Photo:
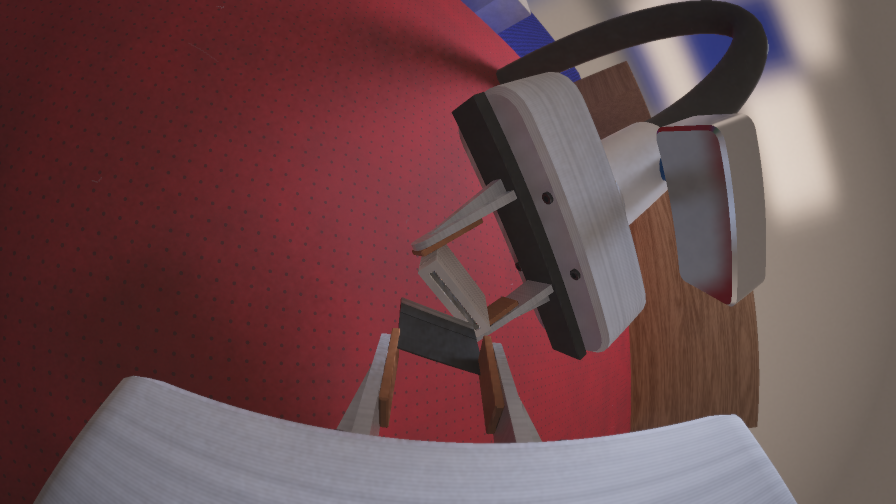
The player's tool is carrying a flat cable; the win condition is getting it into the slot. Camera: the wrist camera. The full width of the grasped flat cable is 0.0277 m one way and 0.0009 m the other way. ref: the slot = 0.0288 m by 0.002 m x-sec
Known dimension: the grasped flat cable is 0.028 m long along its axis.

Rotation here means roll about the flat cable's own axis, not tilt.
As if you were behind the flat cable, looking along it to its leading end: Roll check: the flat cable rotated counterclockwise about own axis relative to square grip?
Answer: No
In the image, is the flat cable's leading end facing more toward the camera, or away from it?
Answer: Away
